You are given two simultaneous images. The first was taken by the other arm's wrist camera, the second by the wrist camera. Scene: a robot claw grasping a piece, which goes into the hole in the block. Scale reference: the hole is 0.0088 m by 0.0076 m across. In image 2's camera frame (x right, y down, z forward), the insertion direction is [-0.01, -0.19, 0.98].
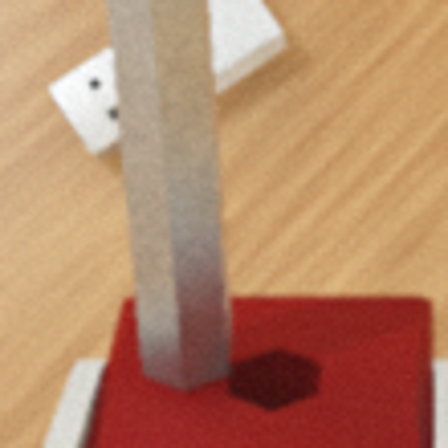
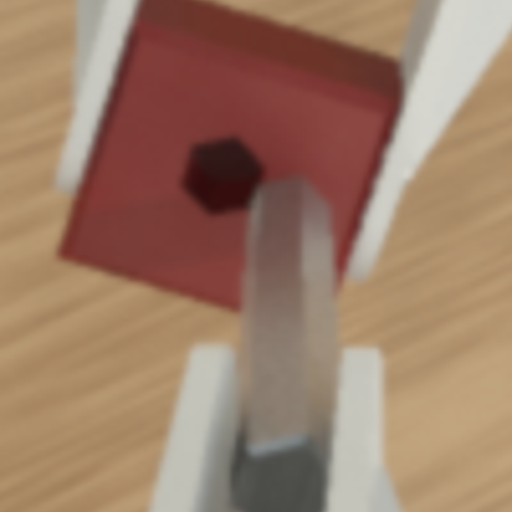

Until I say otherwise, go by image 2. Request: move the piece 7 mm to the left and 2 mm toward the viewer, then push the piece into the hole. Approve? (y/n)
No. Tilt the piece's rear end 6° away from the viewer, pivoting on its leading end. Then make that move, and slide it straight in.
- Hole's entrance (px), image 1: [274, 378]
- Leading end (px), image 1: [189, 362]
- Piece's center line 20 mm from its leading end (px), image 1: [172, 162]
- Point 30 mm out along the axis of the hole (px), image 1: [264, 49]
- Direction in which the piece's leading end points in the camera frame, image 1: [0.01, 0.89, 0.45]
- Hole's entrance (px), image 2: [222, 176]
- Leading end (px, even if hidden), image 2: [288, 212]
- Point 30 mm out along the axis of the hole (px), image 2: [198, 295]
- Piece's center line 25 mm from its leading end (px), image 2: [288, 288]
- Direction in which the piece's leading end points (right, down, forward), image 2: [-0.05, -0.10, 0.99]
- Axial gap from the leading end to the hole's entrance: 1 mm
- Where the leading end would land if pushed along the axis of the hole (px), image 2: [288, 210]
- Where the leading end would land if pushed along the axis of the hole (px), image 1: [189, 368]
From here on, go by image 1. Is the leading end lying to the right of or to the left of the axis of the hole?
Left
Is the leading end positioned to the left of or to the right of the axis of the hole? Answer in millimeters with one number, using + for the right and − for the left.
-7
